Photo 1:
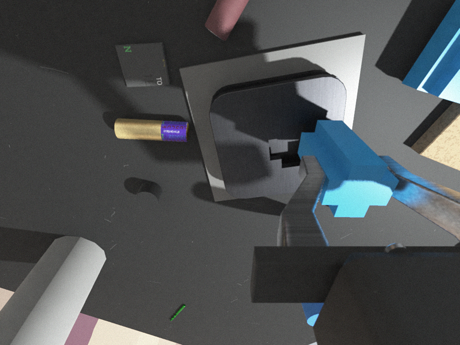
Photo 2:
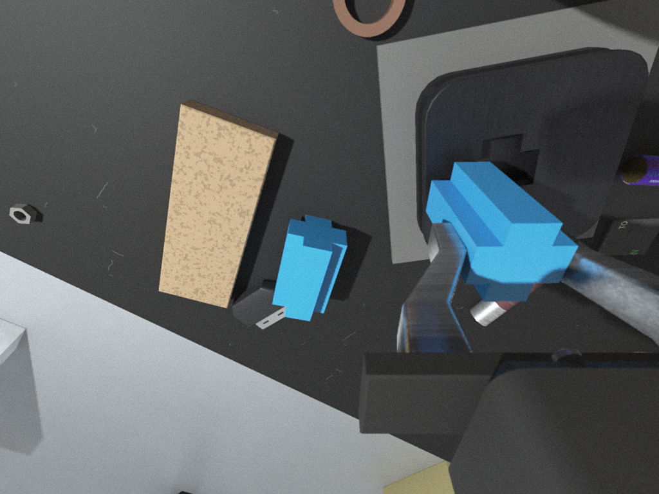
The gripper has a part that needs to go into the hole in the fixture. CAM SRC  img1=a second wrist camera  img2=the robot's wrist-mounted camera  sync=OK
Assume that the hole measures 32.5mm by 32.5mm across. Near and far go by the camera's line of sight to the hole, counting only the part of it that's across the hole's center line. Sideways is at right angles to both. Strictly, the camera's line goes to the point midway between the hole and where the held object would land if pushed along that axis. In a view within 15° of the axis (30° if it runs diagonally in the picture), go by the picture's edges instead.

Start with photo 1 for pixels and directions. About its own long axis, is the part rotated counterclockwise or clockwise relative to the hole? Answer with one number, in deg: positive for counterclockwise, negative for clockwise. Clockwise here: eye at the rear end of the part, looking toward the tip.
-10

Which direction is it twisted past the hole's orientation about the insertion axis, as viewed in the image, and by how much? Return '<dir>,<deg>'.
clockwise,10

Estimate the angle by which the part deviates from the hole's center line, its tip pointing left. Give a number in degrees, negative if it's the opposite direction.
-1

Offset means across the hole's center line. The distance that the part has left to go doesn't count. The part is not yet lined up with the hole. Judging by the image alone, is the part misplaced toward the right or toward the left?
Toward the right

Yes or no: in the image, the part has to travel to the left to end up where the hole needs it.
Yes
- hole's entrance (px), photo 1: [293, 147]
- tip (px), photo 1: [323, 143]
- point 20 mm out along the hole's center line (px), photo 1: [300, 162]
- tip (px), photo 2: [463, 195]
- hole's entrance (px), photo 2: [498, 172]
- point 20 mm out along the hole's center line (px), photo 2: [520, 192]
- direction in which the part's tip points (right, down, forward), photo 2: [-0.01, -0.57, 0.82]
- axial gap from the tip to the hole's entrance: 8.1 mm
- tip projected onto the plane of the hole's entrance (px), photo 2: [457, 188]
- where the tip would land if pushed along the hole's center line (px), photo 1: [319, 137]
